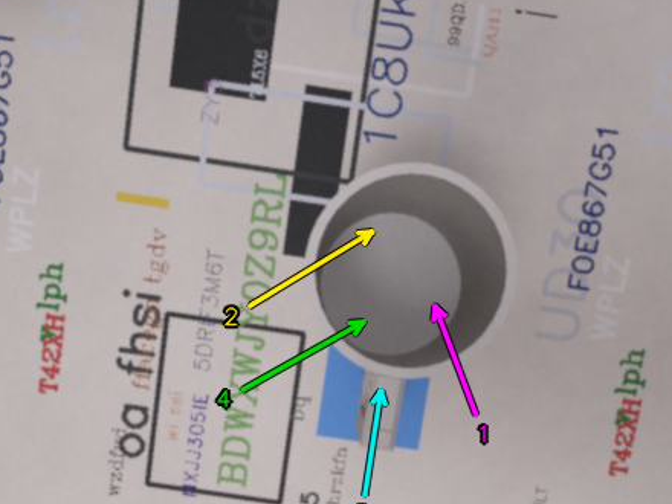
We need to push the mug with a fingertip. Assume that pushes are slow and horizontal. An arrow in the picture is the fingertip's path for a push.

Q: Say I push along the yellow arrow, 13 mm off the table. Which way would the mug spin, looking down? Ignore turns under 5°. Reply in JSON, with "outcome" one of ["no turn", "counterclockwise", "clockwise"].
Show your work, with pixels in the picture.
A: The push goes from (249, 305) to (371, 231).
In the picture, it goes mostly right.
The center of mass is at (394, 296). Projected to the push's height, it's at (389, 298).
The push's line passes above the center of mass.
Pushing right, above the center of mass, turns it clockwise.
Answer: {"outcome": "clockwise"}
